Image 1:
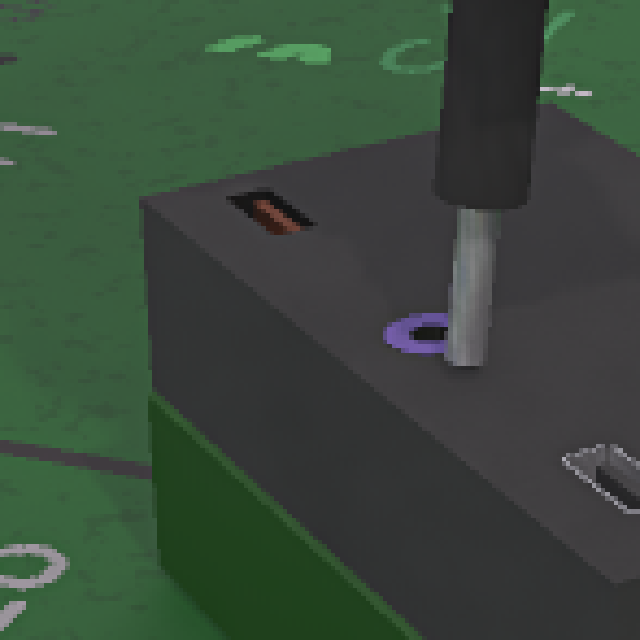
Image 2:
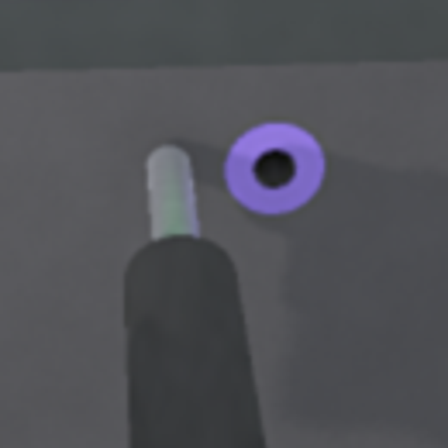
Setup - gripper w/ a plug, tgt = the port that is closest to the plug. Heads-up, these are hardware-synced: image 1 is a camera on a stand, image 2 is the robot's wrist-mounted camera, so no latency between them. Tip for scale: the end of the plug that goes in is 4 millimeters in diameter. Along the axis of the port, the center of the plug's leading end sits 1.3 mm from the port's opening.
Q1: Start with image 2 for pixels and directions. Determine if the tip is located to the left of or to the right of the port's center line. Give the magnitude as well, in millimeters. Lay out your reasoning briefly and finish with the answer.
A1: Tip at [168, 161], port at [274, 168]
Gap along the axis ≈ 1.3 mm
Pushed straight in, it lands at [167, 155]
Its miss has a component of 100.1 px left
Scale that way ≈ 10.47 px/mm
Offset = 100.1 / 10.47 = 9.6 mm
Answer: left, 9.6 mm
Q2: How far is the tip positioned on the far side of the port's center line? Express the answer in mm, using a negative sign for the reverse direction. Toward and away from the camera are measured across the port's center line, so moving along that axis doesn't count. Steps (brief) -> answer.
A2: Image 2: tip at [168, 161], port at [274, 168]
Image 1: tip at [464, 364], port at [431, 333]
Let g be the gap along the axis, d the offset away from image 2's camera, and s the offset to the right in image 2
s ≈ -9.6 mm
In image 2 it looks -3.9 mm out along the axis: 0.46 g + 0.88 d + 0.07 s = -3.9
In image 1 it looks -3.1 mm out along the axis: 0.91 g + 0.28 d + 0.31 s = -3.1
Solving: g = 1.2 mm, d = -4.3 mm
Answer: -4.3
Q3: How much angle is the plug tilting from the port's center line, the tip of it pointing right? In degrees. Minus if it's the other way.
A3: 3
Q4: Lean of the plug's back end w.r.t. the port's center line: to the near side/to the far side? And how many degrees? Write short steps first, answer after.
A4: If it were straight, the plug would be seen about 26° from end-on
It's seen about 33° from end-on
Its back end leans 33 - 26 = 7° to the far side, so its tip points to the near side
Answer: far side, 7°
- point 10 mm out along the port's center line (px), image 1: [427, 243]
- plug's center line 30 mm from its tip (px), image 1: [492, 76]
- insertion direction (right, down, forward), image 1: [0.04, 0.94, 0.34]
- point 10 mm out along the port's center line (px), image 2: [292, 218]
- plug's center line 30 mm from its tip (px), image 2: [191, 385]
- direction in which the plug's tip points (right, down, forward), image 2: [-0.01, -0.41, 0.91]
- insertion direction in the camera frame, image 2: [-0.03, -0.29, 0.96]
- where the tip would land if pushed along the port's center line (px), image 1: [465, 375]
